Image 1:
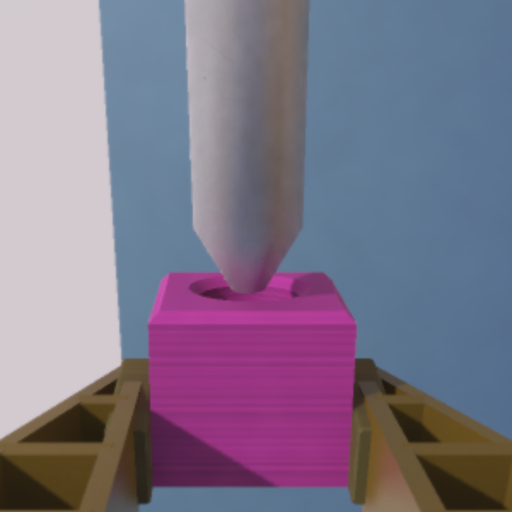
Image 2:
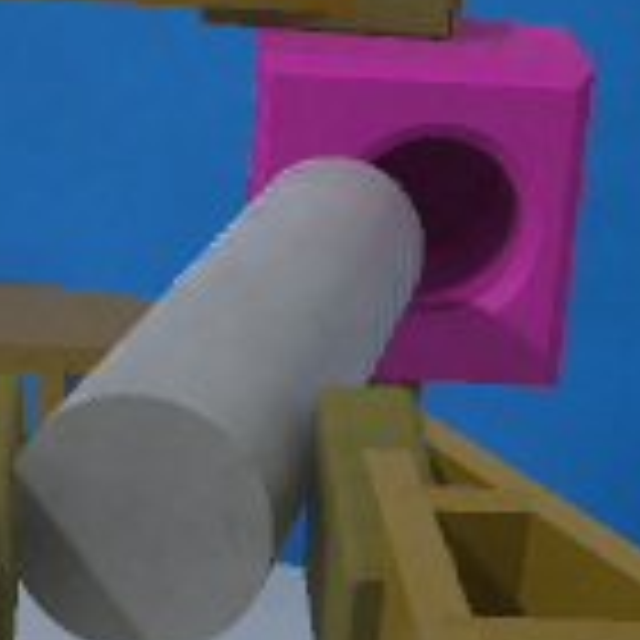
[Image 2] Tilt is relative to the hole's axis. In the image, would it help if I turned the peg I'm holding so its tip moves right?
No
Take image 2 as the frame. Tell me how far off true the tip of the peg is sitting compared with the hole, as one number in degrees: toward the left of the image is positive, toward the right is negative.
-10°
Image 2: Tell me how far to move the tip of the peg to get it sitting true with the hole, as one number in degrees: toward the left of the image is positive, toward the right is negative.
10°
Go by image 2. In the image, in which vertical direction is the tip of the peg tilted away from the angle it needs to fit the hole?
Down
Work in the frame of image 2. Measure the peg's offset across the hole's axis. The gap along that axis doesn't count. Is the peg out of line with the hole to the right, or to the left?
left
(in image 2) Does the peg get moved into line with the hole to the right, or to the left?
right
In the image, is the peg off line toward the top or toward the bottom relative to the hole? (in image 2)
Toward the top
